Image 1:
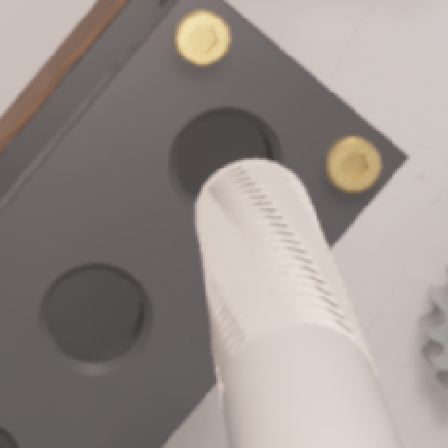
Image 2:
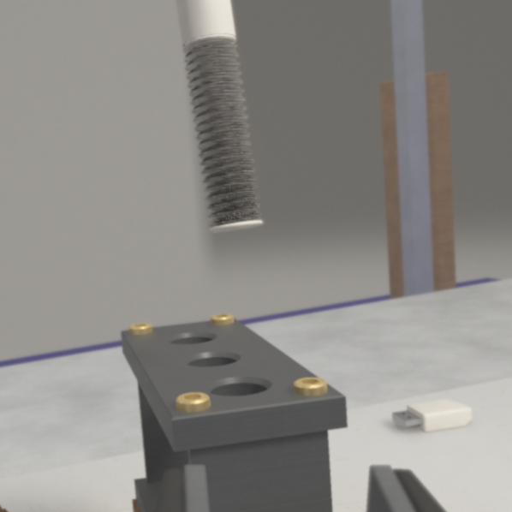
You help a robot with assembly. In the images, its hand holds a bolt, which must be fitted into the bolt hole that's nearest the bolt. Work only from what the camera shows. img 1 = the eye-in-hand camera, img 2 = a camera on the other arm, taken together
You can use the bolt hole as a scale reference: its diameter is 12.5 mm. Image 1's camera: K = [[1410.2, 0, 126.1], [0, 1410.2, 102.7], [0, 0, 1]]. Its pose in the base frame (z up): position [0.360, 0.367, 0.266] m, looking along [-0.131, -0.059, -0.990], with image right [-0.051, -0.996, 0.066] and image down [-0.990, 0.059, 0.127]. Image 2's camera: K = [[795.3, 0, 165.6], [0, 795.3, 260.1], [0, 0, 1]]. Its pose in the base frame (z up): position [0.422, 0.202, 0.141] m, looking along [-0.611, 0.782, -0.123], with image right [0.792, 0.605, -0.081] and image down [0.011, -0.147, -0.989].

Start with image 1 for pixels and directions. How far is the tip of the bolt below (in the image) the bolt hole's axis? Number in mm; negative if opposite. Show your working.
Tip at [252, 211], bolt hole at [226, 164]
Gap along the axis ≈ 34.5 mm
Pushed straight in, it lands at [210, 156]
Its miss has a component of 8.4 px toward the top of the picture
Scale that way ≈ 7.8 px/mm
Offset = 8.4 / 7.8 = 1.1 mm
Answer: -1.1

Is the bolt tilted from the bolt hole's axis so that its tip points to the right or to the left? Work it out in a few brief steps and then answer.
Tip at [252, 211]
30 mm back along its center line: [284, 336]
If it were straight, that would be at [310, 287]
The difference has a component of 23.9 px to the left
At about 12.15 px/mm, that's 23.9 / 12.15 = 2.0 mm
Its tail end leans asin(2.0 / 30) = 4° that way, so its tip points to the right
Answer: right

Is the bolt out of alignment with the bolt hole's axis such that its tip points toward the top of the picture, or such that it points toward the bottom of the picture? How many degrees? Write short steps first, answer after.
Tip at [252, 211]
30 mm back along its center line: [284, 336]
If it were straight, that would be at [310, 287]
The difference has a component of 49.7 px toward the bottom of the picture
At about 11.94 px/mm, that's 49.7 / 11.94 = 4.2 mm
Its tail end leans asin(4.2 / 30) = 8° that way, so its tip points toward the top of the picture
Answer: up, 8°

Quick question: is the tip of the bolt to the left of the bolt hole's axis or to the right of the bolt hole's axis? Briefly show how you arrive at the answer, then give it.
Tip at [252, 211], bolt hole at [226, 164]
Gap along the axis ≈ 34.5 mm
Pushed straight in, it lands at [210, 156]
Its miss has a component of 15.6 px to the left
Scale that way ≈ 7.85 px/mm
Offset = 15.6 / 7.85 = 2.0 mm
Answer: left
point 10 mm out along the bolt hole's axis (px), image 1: [237, 178]
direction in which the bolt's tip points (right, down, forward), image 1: [0.00, -0.26, 0.96]
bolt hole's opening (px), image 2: [238, 386]
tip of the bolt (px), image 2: [236, 228]
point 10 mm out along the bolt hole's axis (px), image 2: [235, 341]
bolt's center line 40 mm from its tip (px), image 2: [209, 45]
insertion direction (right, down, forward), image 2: [0.08, 0.99, 0.12]
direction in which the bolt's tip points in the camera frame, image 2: [0.14, 0.99, -0.02]
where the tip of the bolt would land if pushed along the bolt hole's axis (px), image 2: [247, 384]

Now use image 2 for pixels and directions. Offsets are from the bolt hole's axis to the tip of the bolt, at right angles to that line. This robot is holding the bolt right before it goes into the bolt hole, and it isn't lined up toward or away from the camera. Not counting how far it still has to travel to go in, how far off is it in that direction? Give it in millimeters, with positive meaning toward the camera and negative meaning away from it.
-1.0 mm
